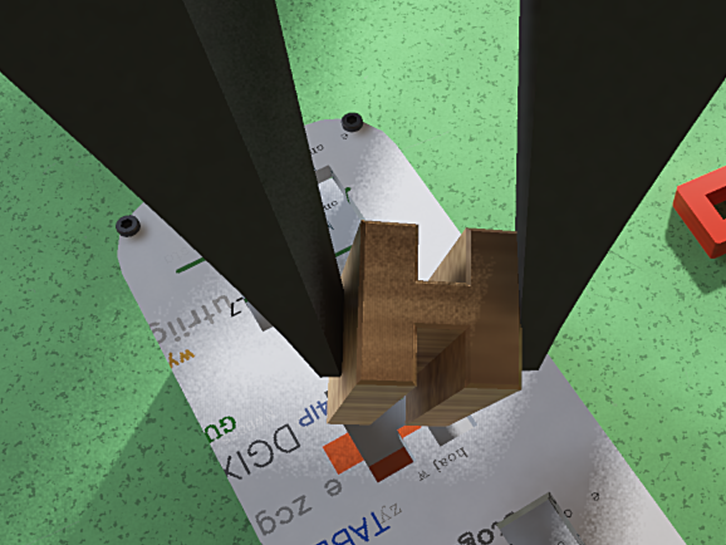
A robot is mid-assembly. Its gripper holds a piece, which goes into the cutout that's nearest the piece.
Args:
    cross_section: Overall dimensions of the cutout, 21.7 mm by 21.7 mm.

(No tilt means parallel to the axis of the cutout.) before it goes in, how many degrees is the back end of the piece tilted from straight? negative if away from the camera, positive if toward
+20°
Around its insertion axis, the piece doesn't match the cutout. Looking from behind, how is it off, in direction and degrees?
Clockwise by 30°
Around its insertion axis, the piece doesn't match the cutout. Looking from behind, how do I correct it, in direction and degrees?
Counter-clockwise by 30°
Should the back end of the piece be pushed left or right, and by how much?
Left, 9°
